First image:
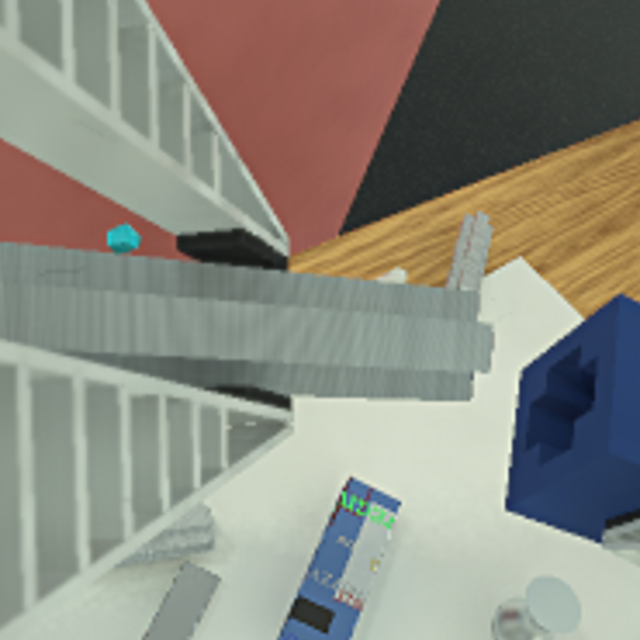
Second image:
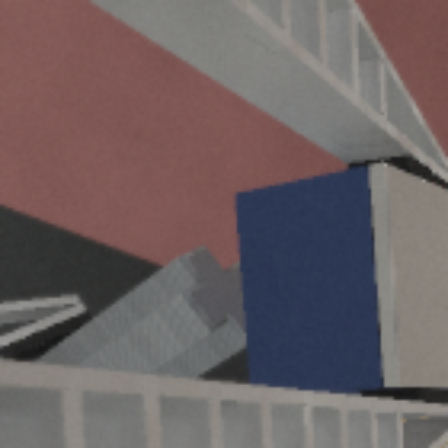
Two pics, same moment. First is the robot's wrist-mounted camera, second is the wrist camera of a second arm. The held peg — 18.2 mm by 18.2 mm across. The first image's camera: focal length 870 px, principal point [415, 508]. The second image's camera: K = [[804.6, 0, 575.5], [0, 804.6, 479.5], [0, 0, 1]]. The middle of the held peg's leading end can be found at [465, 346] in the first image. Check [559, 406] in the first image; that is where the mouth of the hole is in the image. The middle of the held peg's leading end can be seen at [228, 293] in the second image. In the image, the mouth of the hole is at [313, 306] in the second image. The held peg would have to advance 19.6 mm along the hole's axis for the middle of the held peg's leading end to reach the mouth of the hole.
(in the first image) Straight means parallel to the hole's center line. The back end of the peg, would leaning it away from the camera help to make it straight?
Yes

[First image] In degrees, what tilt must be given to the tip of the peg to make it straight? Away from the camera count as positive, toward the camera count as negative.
-12°

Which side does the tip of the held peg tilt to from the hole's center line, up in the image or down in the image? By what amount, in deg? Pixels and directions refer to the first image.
up, 16 degrees

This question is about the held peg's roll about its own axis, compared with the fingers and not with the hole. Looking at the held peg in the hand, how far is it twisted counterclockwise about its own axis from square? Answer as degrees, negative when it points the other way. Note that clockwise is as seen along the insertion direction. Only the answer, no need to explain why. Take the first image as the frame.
-11

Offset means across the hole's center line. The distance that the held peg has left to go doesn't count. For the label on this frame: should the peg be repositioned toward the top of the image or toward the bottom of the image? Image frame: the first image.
Bottom

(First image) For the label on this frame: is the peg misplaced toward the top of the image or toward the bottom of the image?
Top

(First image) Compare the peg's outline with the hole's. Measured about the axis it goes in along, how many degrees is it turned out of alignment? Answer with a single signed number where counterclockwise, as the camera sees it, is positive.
-28 degrees
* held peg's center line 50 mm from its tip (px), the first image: [170, 326]
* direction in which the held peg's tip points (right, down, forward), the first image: [0.88, -0.03, 0.48]
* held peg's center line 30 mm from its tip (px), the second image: [126, 361]
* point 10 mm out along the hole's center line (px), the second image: [268, 311]
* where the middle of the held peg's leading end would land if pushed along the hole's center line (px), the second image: [313, 281]
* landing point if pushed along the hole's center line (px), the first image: [560, 386]
